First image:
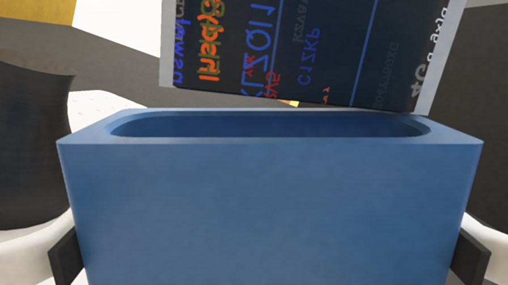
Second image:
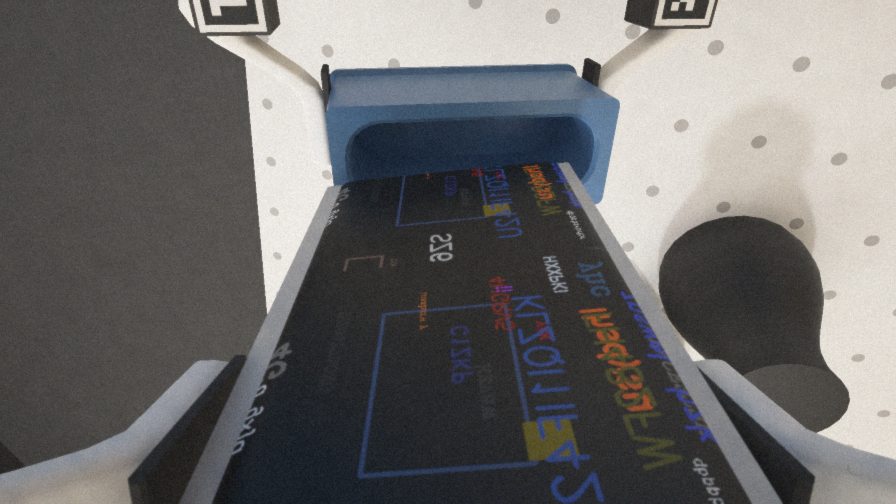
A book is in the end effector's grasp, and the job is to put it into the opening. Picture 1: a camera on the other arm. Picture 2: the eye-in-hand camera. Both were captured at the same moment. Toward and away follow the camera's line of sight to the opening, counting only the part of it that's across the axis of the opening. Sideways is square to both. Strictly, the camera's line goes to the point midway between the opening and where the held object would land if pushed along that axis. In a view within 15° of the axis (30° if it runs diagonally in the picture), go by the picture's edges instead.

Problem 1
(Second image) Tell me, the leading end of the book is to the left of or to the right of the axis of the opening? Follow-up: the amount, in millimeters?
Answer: left, 9.9 mm

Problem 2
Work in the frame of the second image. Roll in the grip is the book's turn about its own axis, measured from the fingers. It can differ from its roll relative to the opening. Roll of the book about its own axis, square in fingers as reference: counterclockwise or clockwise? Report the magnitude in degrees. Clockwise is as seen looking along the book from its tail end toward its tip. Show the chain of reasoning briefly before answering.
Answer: Across its tip, its midline runs from [335, 214] to [570, 191]
Square in the fingers, that would run from [333, 203] to [569, 203]
So it's rolled about 6° counterclockwise
So: counterclockwise, 6 degrees

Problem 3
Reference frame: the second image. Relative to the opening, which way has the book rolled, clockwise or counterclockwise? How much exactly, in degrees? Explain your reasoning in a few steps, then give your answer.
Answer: Across its tip, its midline runs from [335, 214] to [570, 191]
Matched to the opening, that would run from [333, 203] to [569, 203]
So it's rolled about 6° counterclockwise
So: counterclockwise, 6 degrees

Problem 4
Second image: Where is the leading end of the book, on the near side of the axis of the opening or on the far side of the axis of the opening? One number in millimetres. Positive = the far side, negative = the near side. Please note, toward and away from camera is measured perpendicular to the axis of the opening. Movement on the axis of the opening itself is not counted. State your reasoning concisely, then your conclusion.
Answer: The second image: tip at [451, 203], opening at [475, 160]
The first image: tip at [291, 94], opening at [265, 121]
Let g be the gap along the axis, d the offset away from the second image's camera, and s the offset to the right in the second image
s ≈ -9.9 mm
In the second image it looks 6.5 mm out along the axis: 0.41 g + 0.91 d + 0.09 s = 6.5
In the first image it looks 6.5 mm out along the axis: 0.97 g + 0.22 d - 0.11 s = 6.5
Solving: g = 4.2 mm, d = 6.2 mm
So: 6.2

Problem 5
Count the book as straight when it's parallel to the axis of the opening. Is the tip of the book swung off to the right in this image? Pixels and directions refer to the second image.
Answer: Yes.

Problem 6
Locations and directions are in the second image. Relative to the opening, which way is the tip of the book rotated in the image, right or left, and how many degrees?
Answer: Right, 7 degrees

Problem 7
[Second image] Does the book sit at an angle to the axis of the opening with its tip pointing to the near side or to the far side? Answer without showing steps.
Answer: far side

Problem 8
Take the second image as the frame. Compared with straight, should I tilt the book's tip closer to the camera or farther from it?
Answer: Closer to the camera.
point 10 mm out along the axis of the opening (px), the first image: [266, 73]
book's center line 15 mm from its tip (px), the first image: [303, 28]
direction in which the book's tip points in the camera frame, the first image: [-0.13, 0.94, 0.32]
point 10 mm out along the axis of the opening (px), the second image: [484, 175]
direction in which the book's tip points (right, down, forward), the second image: [-0.01, -0.51, 0.86]
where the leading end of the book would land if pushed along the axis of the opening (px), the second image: [449, 196]
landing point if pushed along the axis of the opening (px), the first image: [290, 111]
